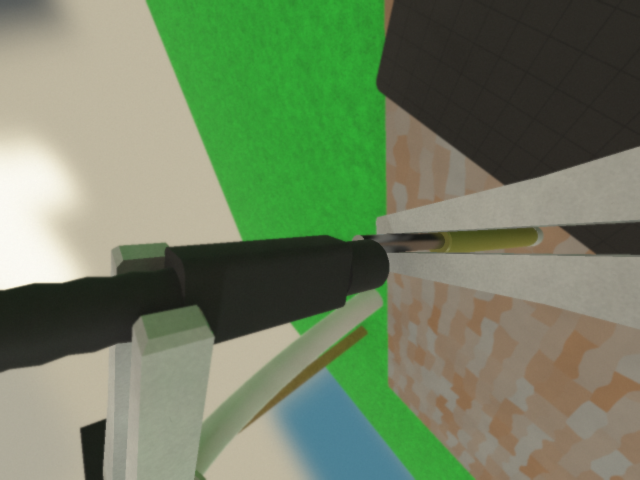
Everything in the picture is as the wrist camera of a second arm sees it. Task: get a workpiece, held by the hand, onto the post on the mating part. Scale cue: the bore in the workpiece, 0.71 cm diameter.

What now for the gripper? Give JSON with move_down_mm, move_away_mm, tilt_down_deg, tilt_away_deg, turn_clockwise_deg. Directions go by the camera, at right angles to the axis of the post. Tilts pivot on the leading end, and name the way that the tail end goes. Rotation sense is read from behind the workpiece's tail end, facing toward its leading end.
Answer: {"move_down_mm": -6.1, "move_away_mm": 5.1, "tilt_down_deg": -3, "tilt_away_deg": 3, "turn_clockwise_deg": 0}

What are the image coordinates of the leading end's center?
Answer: (369, 263)

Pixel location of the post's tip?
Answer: (358, 245)

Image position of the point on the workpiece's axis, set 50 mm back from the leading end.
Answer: (205, 293)

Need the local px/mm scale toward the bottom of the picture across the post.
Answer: 3.1

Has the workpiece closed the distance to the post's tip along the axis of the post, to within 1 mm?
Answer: yes

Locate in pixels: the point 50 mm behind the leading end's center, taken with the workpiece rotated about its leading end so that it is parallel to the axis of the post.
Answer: (200, 282)

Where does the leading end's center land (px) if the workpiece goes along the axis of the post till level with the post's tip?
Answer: (371, 263)
